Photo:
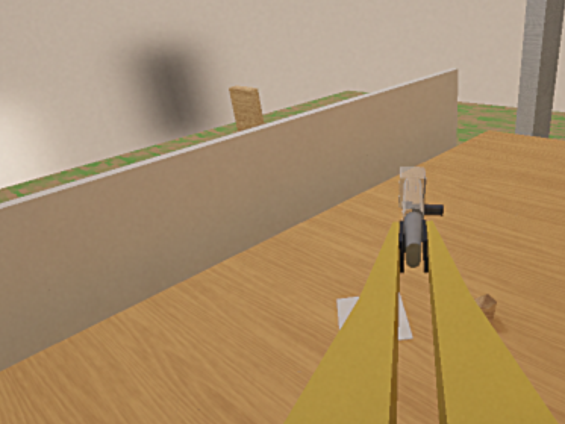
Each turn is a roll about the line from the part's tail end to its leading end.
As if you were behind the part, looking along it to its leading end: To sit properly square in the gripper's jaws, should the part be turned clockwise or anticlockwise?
anticlockwise
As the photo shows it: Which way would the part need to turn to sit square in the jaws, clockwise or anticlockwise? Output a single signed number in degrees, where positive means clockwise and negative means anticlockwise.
-5
